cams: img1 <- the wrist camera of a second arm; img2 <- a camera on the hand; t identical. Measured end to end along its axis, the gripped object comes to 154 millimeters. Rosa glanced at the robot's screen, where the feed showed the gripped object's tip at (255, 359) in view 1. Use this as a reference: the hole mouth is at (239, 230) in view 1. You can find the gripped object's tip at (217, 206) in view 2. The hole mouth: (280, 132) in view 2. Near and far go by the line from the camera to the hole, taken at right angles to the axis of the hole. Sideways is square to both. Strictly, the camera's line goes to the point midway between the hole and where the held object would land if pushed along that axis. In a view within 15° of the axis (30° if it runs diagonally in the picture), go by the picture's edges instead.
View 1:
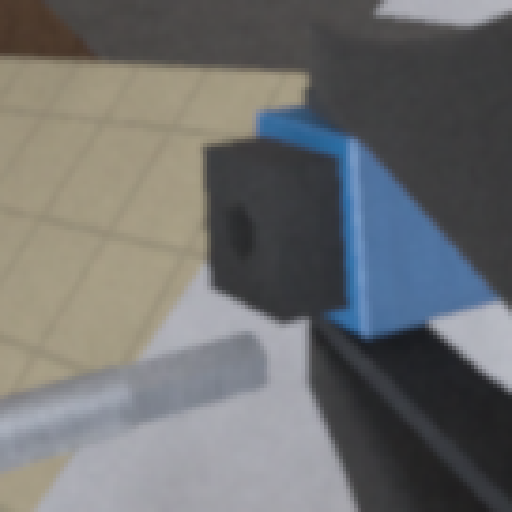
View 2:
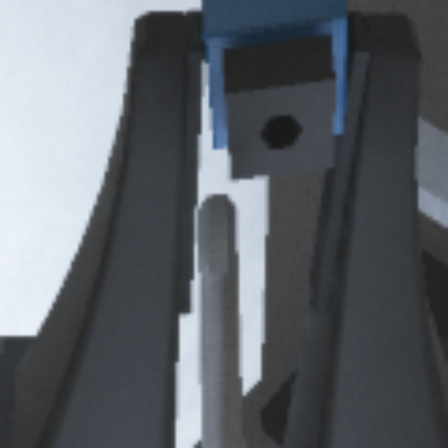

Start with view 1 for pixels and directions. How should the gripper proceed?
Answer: Shift the gripped object 8.0 mm toward the top of the picture and 2.7 mm further from the camera. Then guide it straight in.
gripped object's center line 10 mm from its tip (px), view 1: (118, 399)
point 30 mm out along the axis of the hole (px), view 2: (303, 395)
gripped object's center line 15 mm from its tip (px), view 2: (219, 328)
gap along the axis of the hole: 2.5 mm
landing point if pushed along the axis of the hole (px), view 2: (215, 187)
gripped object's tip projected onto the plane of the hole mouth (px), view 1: (287, 351)

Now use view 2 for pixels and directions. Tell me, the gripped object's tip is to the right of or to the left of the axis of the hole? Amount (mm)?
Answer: 6.6 mm left
